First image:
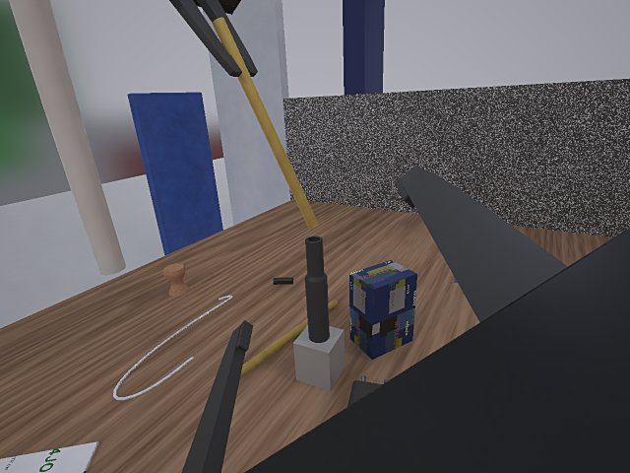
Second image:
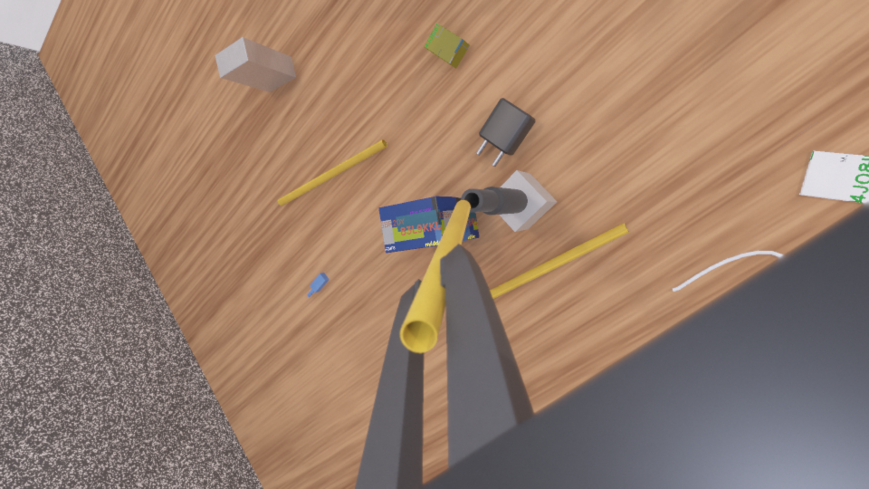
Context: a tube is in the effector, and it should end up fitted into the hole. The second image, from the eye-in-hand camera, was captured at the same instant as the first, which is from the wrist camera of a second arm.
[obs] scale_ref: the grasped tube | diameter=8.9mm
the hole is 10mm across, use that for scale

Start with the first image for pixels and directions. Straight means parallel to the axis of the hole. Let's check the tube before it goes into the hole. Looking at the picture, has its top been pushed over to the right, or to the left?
Left

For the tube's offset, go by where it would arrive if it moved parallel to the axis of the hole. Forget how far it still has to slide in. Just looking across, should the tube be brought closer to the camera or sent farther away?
closer

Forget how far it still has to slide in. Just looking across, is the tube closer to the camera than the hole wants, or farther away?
farther away

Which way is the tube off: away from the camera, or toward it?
away

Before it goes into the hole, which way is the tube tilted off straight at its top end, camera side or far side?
Far side

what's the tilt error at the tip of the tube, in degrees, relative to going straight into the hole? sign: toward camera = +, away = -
+4.2°

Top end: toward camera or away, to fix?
toward
